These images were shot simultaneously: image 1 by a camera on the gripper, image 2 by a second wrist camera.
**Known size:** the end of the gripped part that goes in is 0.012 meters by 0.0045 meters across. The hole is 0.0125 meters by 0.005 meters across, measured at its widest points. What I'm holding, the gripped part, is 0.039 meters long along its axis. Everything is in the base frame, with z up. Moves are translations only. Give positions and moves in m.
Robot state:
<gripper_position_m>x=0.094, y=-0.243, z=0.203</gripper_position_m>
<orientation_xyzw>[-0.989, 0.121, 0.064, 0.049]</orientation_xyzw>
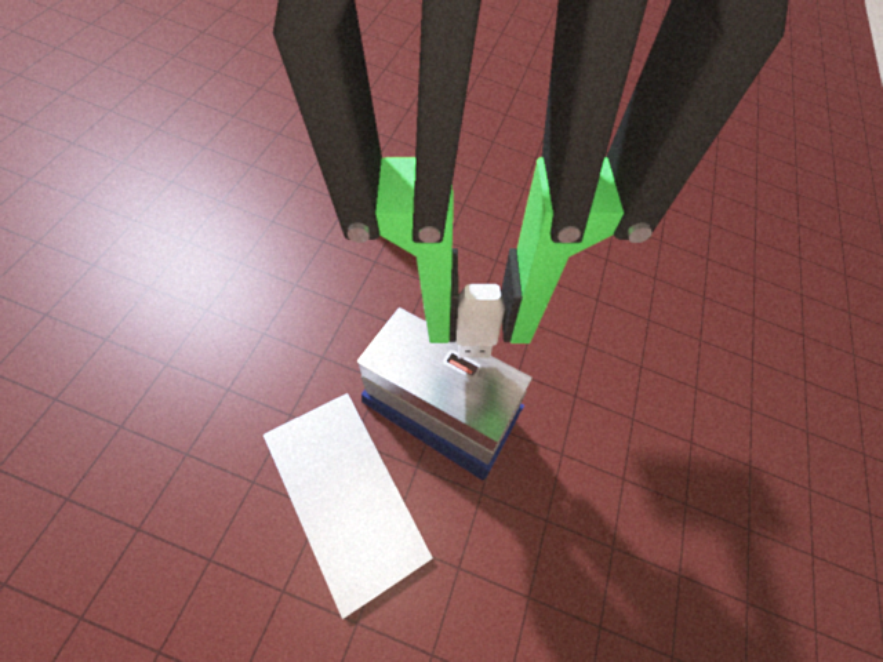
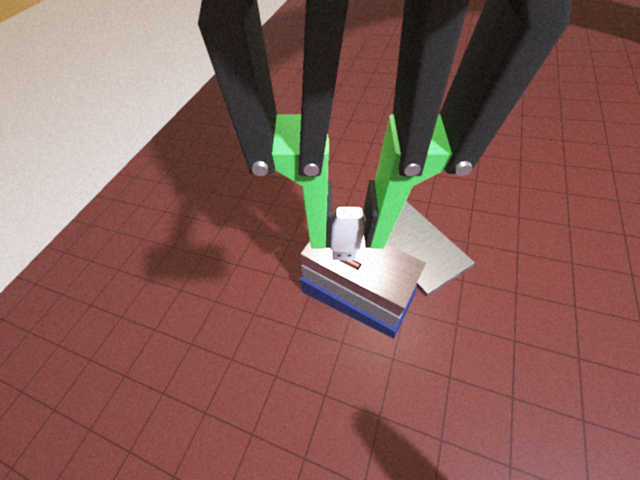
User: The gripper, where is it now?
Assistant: x=0.094, y=-0.243, z=0.203
